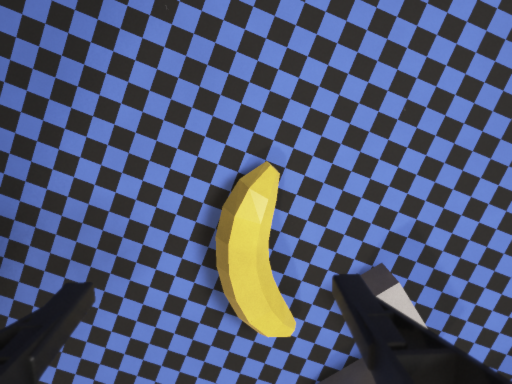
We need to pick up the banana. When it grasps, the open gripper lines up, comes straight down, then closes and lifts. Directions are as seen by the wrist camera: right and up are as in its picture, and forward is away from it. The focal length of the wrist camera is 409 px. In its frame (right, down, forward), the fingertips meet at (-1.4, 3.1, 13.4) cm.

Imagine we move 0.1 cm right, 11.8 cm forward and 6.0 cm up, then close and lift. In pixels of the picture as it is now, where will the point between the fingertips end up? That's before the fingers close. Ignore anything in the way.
(235, 145)

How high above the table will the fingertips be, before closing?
1.8 cm

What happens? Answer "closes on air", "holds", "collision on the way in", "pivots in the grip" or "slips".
closes on air

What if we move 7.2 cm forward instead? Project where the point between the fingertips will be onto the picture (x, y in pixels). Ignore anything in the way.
(229, 254)

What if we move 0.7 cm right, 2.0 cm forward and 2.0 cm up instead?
(237, 222)

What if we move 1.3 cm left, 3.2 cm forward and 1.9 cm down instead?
(190, 317)

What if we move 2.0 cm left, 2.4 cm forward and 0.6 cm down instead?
(169, 290)

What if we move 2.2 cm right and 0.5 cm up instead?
(281, 272)

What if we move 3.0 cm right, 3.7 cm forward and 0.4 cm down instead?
(296, 276)

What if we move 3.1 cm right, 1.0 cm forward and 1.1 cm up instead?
(307, 250)
